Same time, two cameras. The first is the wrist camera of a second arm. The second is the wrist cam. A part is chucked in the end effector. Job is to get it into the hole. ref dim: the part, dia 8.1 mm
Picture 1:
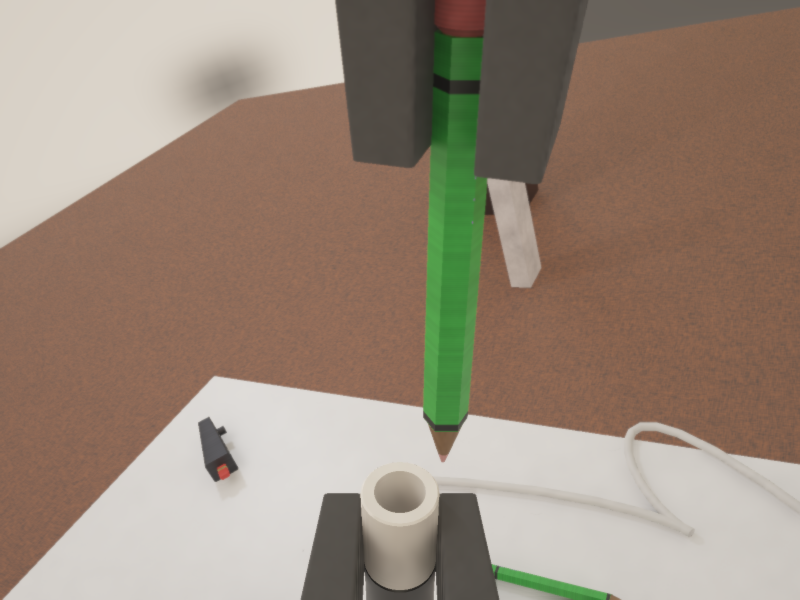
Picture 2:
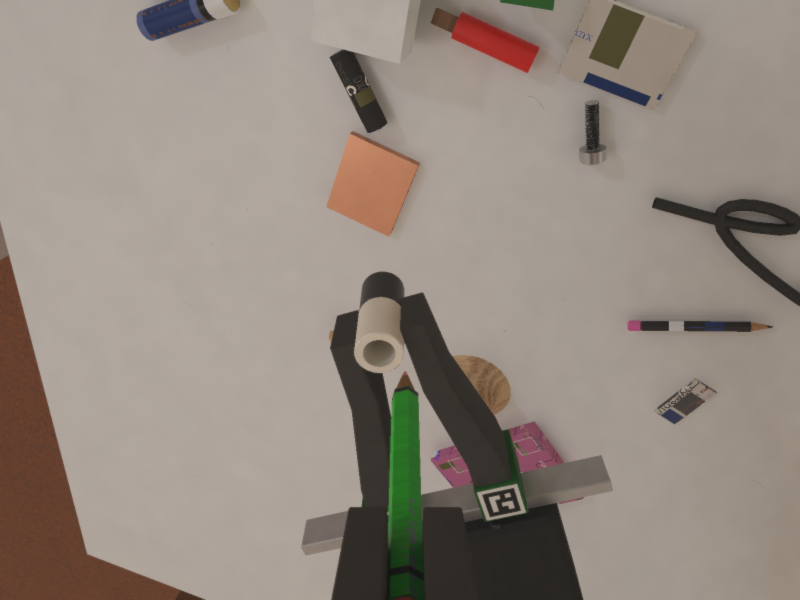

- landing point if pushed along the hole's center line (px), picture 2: (405, 351)
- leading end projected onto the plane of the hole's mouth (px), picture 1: (440, 498)
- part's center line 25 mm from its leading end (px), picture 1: (448, 360)
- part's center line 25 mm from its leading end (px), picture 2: (405, 427)
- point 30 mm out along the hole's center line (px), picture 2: (375, 415)
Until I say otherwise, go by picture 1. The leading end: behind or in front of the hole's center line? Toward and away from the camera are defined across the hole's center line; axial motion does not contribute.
in front
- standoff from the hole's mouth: 11 mm
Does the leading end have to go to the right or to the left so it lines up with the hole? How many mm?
8 mm left
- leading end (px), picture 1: (442, 460)
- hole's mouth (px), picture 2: (379, 353)
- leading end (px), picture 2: (405, 372)
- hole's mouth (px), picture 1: (399, 491)
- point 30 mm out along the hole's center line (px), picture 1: (399, 380)
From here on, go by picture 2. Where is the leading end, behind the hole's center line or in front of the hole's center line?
in front
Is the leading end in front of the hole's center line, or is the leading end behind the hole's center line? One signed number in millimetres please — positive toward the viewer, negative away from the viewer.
1
